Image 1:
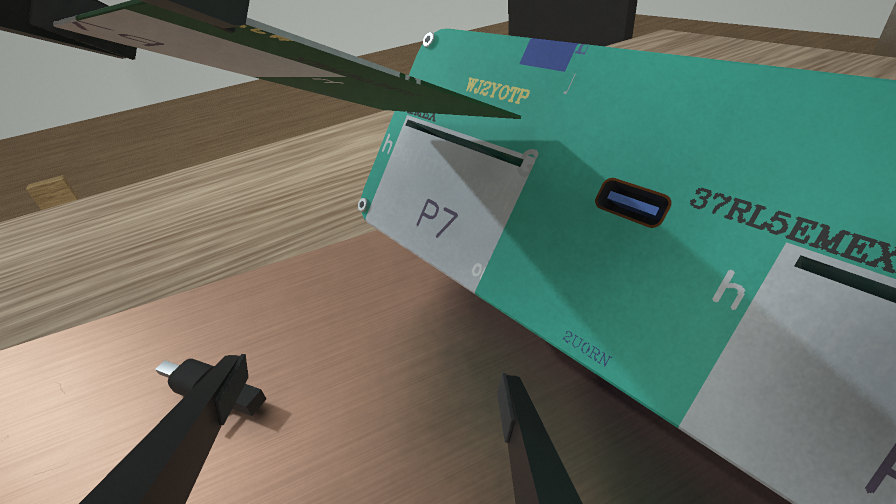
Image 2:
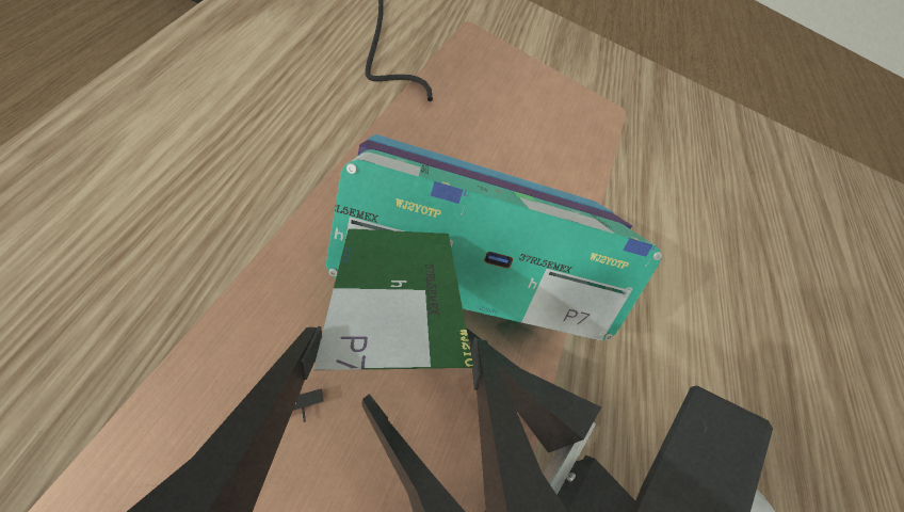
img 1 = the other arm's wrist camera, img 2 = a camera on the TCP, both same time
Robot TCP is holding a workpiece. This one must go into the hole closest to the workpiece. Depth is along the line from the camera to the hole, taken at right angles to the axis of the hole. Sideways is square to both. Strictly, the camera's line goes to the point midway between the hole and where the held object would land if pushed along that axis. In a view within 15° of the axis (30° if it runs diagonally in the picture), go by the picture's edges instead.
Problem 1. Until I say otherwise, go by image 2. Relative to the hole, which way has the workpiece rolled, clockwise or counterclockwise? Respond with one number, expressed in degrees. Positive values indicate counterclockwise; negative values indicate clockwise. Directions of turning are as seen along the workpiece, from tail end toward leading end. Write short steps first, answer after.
Across its leading end, its midline runs from (351, 229) to (445, 233)
Matched to the hole, that would run from (351, 221) to (444, 240)
So it's rolled about 10° counterclockwise
Final answer: 10
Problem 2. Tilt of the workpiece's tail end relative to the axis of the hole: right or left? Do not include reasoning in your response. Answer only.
Right
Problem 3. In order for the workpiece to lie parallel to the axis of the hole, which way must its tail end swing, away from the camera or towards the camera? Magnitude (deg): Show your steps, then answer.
Leading end at (399, 231)
50 mm back along its center line: (398, 295)
If it were straight, that would be at (387, 274)
The difference has a component of 19.3 px away from the camera
At about 2.07 px/mm, that's 19.3 / 2.07 = 9.3 mm
Its tail end leans asin(9.3 / 50) = 11° that way, so its leading end points towards the camera
Final answer: Towards, 11 degrees
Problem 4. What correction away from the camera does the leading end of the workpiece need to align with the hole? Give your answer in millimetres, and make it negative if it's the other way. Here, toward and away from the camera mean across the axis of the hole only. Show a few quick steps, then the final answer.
Image 2: leading end at (399, 231), hole at (399, 234)
Image 1: leading end at (444, 112), hole at (457, 140)
Let g be the gap along the axis, d the offset away from image 2's camera, and s the offset to the right in image 2
s ≈ 0.0 mm
In image 2 it looks -1.4 mm out along the axis: 0.37 g + 0.93 d = -1.4
In image 1 it looks 7.3 mm out along the axis: 0.72 g - 0.07 d - 0.7 s = 7.3
Solving: g = 9.6 mm, d = -5.3 mm
Final answer: 5.3
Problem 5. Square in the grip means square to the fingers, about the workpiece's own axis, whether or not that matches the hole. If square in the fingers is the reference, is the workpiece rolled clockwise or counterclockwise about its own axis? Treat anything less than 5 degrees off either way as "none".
none
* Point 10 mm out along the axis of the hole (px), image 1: (436, 128)
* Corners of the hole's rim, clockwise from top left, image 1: (407, 119), (523, 159), (520, 167), (405, 125)
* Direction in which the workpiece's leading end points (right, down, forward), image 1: [0.62, -0.08, 0.78]
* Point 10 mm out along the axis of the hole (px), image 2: (397, 240)
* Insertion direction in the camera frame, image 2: [-0.04, -0.42, 0.91]
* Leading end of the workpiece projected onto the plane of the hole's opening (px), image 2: (401, 225)
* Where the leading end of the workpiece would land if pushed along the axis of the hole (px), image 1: (463, 124)
